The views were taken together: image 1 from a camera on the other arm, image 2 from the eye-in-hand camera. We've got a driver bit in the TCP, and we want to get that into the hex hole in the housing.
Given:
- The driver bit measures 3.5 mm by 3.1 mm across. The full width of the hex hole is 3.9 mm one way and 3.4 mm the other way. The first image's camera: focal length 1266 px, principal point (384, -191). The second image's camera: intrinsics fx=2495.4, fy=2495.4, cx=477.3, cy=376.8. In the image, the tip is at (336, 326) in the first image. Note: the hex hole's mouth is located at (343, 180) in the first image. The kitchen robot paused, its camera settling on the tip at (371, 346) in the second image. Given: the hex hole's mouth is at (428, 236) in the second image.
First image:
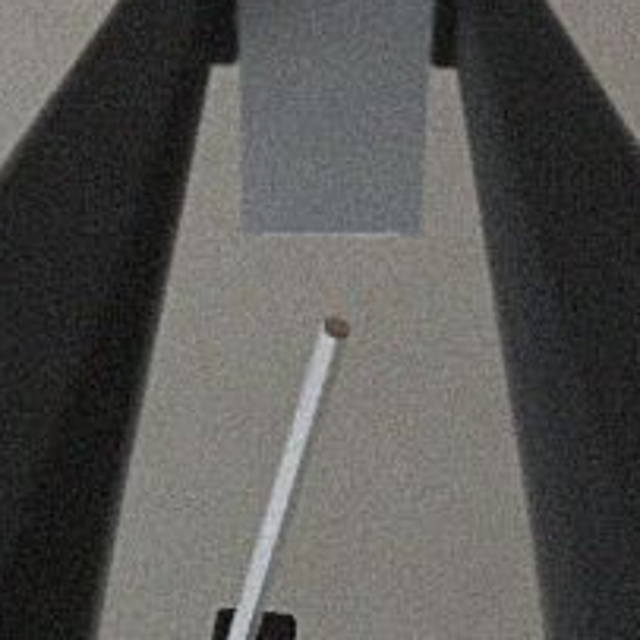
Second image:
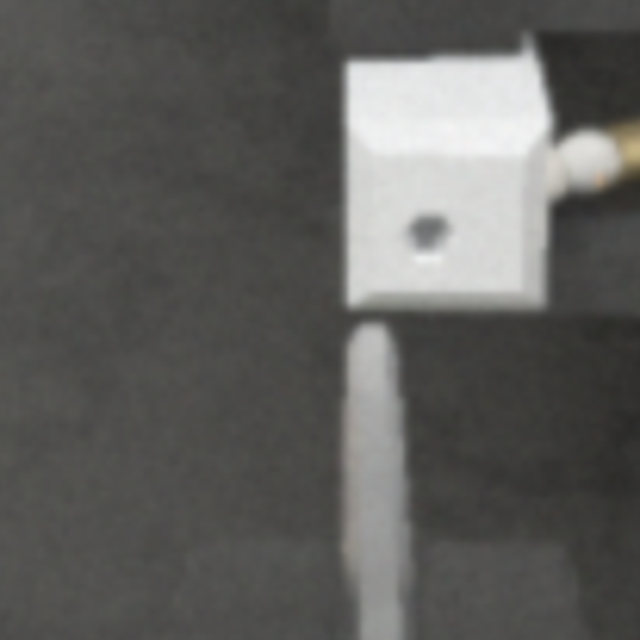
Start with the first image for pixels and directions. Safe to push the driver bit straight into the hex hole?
No. Swing the driver bit's back end 12 degrees right, pivoting on its tip. Shift the driver bit 4.8 mm toward the camera. Then slide it straight in.
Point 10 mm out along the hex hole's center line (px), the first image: (341, 258)
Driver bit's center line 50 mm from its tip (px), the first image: (247, 619)
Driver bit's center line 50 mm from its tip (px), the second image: (376, 524)
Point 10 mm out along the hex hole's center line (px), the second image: (431, 280)
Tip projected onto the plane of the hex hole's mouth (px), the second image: (369, 232)
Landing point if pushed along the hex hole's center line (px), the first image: (340, 150)
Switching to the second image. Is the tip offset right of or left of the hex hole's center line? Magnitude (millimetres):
Left, 4.8 mm
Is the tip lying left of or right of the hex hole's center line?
Left
